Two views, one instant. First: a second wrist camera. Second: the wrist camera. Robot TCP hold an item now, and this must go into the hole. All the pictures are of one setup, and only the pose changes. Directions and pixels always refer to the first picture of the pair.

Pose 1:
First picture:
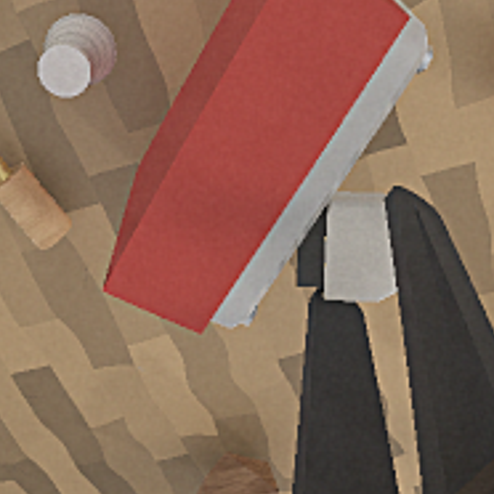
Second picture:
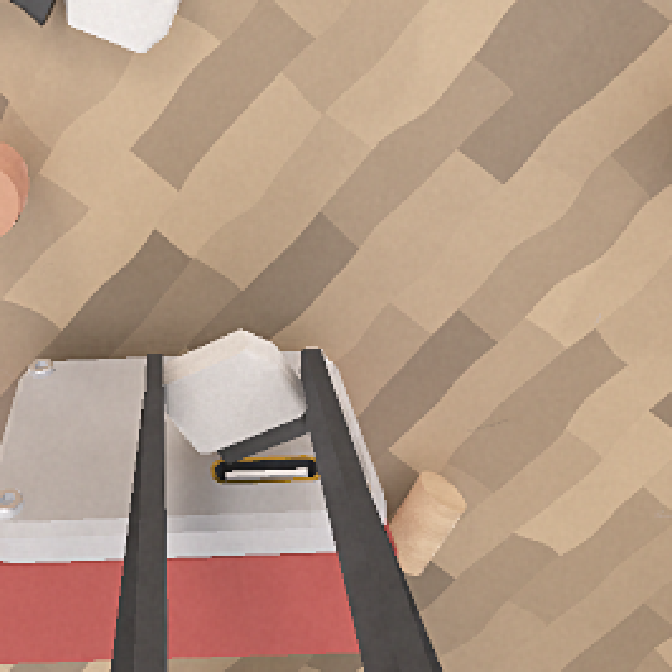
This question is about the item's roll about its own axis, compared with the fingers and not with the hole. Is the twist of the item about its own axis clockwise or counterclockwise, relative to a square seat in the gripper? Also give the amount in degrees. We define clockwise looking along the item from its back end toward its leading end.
4° clockwise

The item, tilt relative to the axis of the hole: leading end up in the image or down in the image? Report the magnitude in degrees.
23° down

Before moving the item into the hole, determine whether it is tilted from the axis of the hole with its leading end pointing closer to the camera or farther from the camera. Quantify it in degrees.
20° farther

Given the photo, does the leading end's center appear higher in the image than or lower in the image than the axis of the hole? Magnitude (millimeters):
0.5 mm higher
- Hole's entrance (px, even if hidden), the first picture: (280, 240)
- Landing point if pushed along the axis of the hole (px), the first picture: (278, 236)

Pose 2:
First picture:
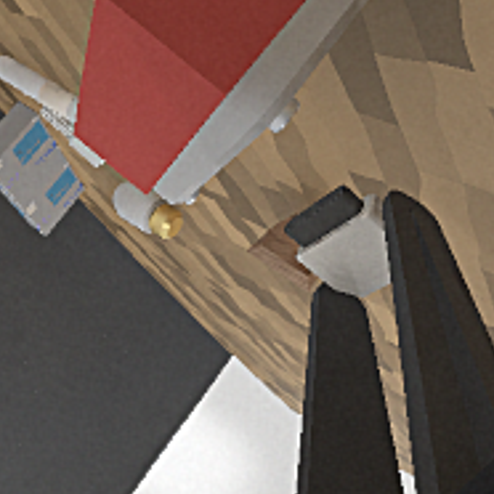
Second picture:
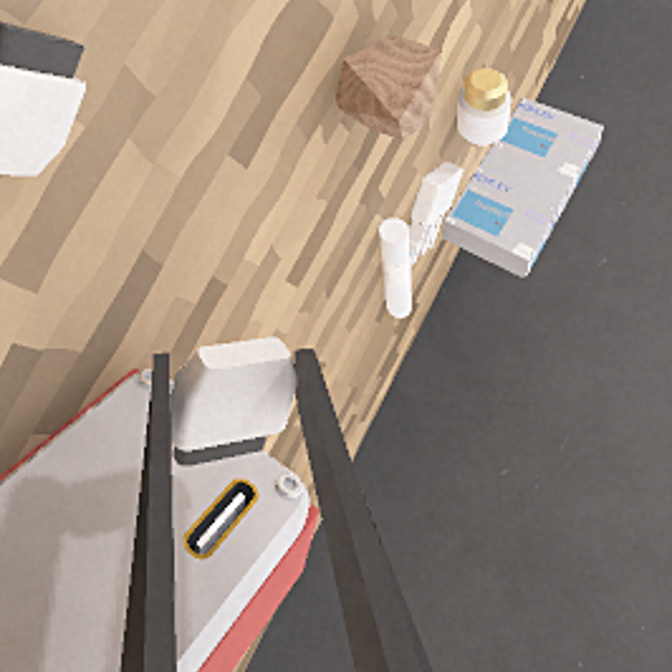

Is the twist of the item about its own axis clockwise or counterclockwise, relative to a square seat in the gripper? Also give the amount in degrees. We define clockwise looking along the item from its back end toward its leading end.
22° counterclockwise

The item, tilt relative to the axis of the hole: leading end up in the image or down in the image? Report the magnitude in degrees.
2° up

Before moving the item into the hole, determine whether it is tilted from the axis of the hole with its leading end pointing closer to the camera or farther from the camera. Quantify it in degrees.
7° closer

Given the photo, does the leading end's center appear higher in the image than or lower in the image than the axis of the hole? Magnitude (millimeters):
2.8 mm higher
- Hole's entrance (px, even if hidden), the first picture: (224, 154)
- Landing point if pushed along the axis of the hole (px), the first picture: (233, 144)

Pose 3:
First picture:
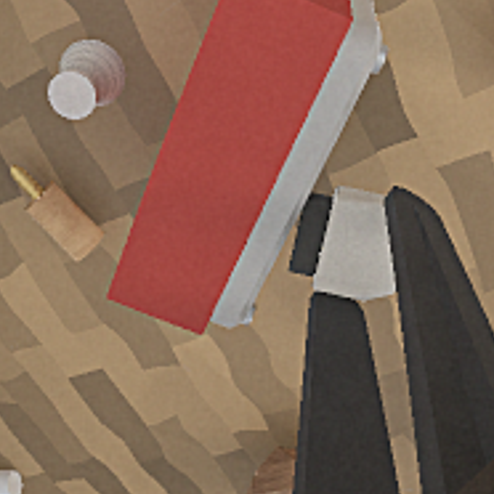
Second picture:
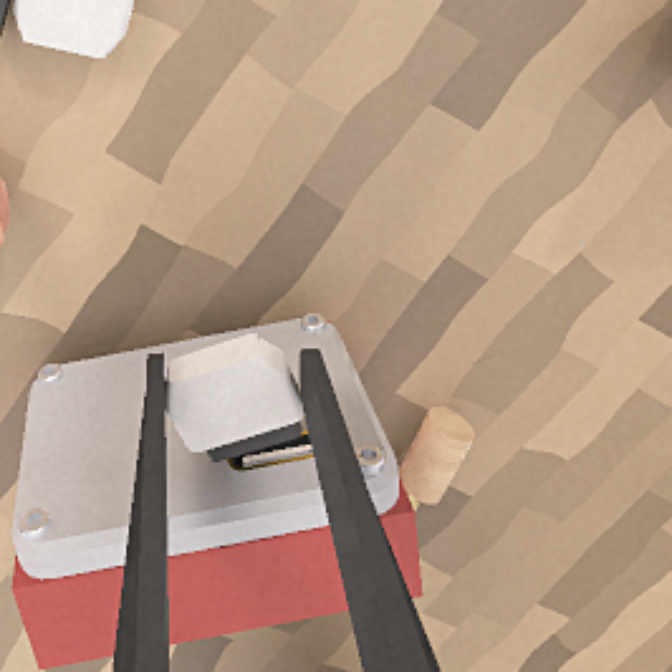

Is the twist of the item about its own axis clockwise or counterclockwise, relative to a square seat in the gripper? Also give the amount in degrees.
2° counterclockwise

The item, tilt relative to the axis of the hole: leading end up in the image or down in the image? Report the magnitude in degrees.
8° down

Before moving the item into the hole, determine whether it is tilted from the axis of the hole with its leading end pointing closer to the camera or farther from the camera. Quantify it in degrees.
11° farther

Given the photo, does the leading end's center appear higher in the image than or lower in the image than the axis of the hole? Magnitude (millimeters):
4.0 mm higher
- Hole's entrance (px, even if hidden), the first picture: (273, 242)
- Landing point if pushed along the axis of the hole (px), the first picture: (282, 226)

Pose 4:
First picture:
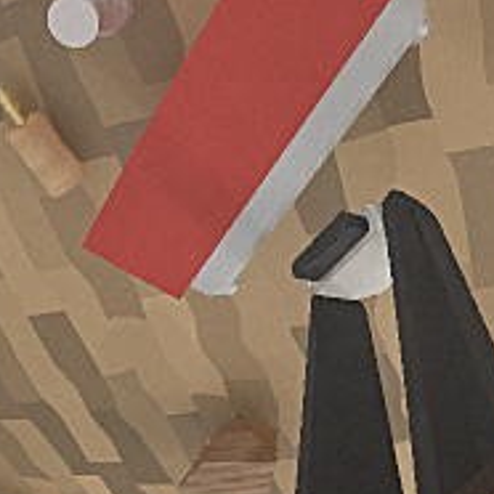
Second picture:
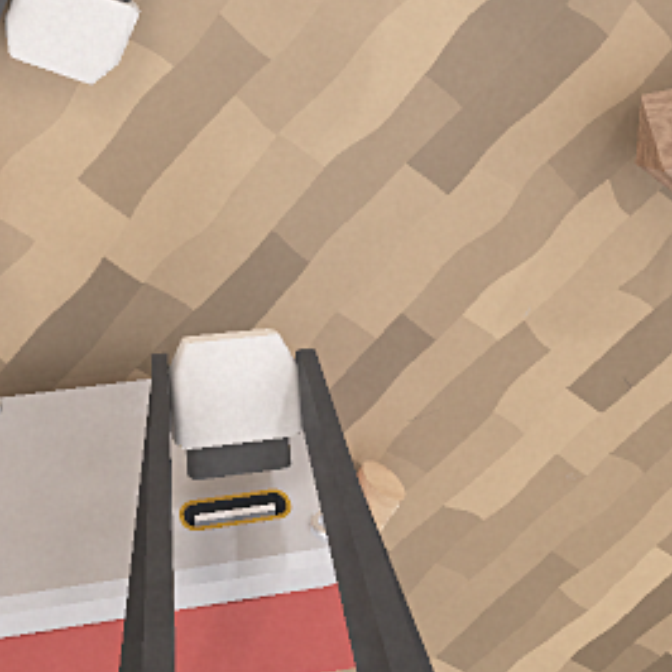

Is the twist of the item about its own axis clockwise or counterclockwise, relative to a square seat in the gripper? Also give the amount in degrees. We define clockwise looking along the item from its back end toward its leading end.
11° counterclockwise

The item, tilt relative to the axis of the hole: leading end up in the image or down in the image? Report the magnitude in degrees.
13° down

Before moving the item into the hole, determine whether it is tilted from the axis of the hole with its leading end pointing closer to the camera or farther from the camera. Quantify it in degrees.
24° closer

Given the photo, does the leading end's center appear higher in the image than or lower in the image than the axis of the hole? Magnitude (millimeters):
1.5 mm lower
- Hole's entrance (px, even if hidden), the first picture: (270, 210)
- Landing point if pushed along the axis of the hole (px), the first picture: (268, 218)

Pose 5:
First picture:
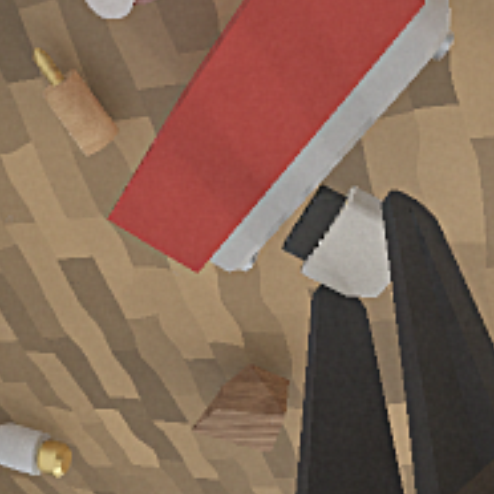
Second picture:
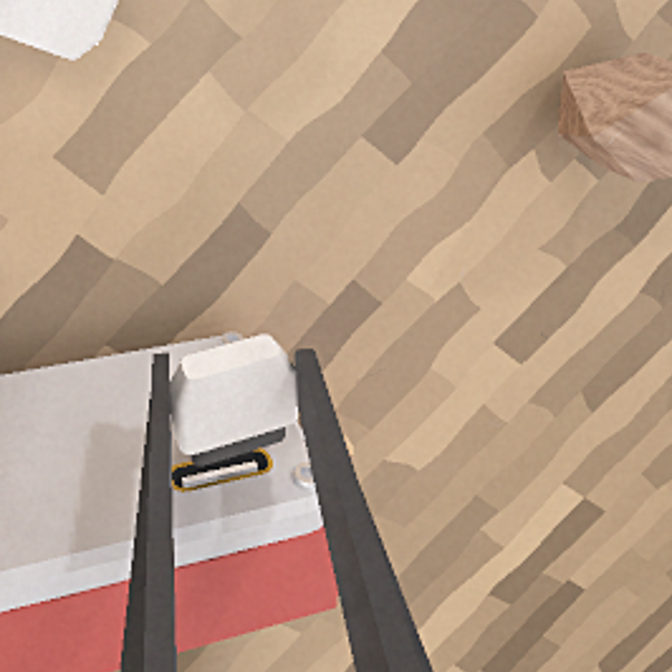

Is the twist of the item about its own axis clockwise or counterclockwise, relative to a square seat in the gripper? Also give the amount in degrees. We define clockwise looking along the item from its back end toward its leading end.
14° counterclockwise

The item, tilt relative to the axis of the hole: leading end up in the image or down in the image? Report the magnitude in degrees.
4° down

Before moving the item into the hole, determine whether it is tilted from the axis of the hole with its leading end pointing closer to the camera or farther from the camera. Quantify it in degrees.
8° farther

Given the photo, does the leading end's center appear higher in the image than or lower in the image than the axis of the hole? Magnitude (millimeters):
2.8 mm lower
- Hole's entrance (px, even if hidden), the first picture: (289, 194)
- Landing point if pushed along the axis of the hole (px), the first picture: (280, 205)

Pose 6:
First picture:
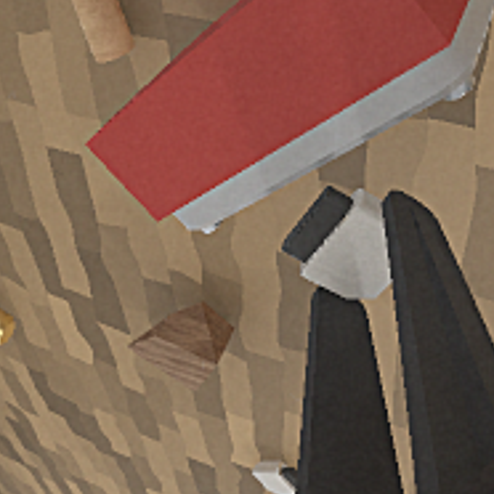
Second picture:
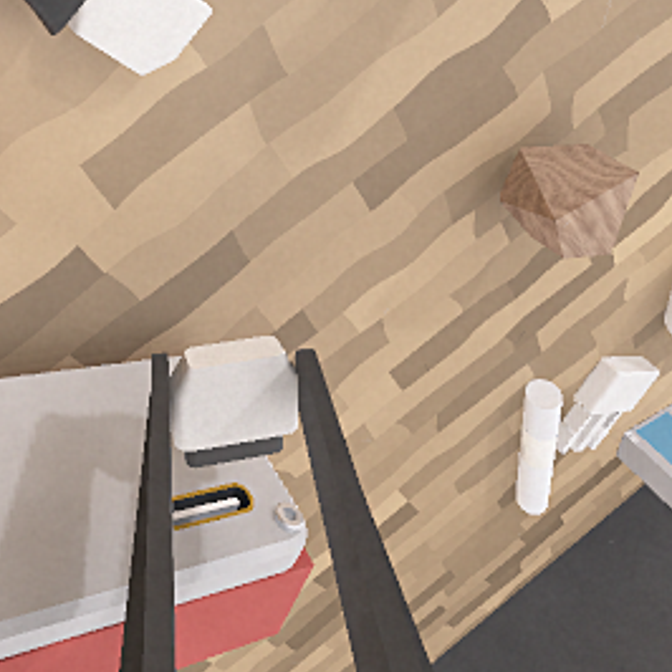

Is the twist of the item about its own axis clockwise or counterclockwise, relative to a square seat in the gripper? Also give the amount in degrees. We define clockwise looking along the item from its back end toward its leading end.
11° counterclockwise

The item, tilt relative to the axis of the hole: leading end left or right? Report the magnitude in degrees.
18° left

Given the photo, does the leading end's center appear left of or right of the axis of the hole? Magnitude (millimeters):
0.9 mm left
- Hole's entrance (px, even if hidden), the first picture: (269, 174)
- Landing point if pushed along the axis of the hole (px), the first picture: (264, 175)
